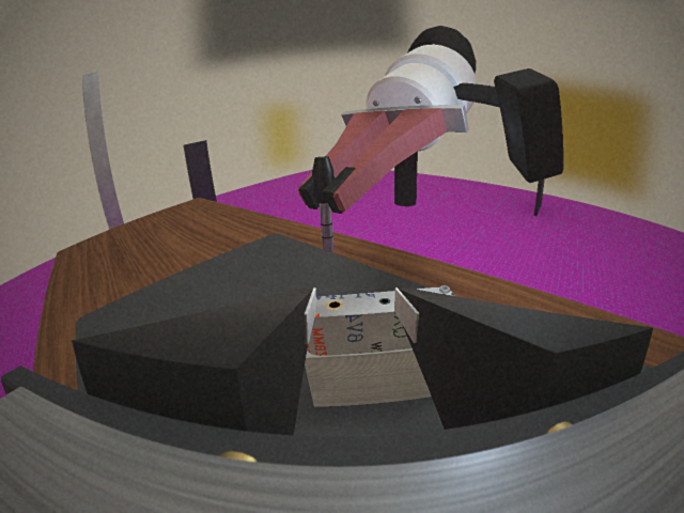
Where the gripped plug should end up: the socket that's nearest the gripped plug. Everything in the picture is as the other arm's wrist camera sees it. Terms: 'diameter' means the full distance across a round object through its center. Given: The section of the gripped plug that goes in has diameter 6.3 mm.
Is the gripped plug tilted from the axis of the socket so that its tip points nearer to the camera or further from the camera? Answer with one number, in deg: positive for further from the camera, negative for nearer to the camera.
1
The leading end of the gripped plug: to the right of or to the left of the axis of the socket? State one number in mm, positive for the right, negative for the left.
0
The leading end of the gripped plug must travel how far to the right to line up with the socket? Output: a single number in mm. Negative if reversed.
0
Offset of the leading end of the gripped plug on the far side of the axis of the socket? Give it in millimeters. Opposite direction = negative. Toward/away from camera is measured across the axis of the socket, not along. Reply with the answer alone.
4
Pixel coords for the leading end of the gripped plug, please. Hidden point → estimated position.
(328, 251)
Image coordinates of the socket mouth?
(334, 304)
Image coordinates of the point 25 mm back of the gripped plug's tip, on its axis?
(325, 209)
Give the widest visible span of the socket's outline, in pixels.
11 px
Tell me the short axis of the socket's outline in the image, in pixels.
6 px
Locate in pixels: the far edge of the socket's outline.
(334, 301)
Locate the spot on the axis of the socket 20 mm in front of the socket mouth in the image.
(331, 276)
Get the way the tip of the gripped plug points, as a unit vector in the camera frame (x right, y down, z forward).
[0.05, 0.89, 0.45]
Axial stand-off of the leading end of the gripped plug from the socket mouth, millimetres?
35 mm
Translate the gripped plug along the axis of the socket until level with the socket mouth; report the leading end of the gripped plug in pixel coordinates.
(333, 301)
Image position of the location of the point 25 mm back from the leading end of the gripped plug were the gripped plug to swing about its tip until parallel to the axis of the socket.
(324, 209)
